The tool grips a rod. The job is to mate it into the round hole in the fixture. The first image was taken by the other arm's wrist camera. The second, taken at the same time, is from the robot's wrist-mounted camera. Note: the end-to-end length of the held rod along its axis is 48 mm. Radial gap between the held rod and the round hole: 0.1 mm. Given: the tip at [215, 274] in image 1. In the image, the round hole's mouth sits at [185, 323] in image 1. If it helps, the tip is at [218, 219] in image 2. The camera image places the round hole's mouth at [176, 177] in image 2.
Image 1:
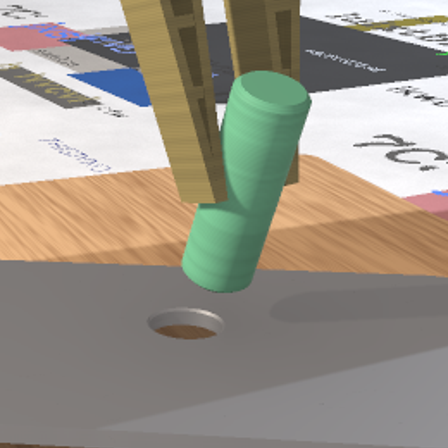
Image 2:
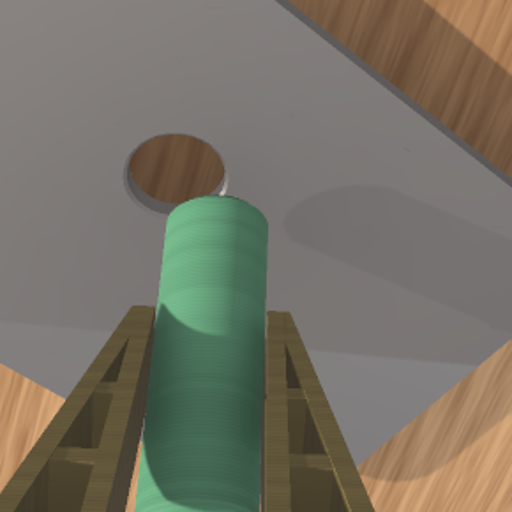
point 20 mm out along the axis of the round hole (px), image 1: [189, 238]
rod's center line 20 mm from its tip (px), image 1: [238, 201]
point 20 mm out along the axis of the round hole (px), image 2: [167, 253]
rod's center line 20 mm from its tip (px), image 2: [209, 334]
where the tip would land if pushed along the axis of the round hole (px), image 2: [219, 182]
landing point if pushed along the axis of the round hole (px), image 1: [213, 317]
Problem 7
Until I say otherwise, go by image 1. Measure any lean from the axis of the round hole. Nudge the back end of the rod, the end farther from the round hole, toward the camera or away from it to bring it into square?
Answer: Away from it
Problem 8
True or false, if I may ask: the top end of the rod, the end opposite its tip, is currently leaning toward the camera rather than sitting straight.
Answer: True
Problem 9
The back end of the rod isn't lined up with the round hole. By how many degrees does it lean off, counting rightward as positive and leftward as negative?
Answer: +11°
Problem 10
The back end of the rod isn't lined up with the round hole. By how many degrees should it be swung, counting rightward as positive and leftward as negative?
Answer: -11°
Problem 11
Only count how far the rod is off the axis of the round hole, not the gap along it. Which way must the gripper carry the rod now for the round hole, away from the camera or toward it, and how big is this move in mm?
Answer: Toward the camera, 4.2 mm.
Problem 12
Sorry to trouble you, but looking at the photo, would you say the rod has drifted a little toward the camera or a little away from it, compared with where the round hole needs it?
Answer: away
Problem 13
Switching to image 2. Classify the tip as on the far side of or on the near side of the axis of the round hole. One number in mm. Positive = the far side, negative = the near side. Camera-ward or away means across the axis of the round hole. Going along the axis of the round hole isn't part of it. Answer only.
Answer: 0.3
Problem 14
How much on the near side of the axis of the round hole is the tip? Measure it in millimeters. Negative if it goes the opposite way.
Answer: -0.3
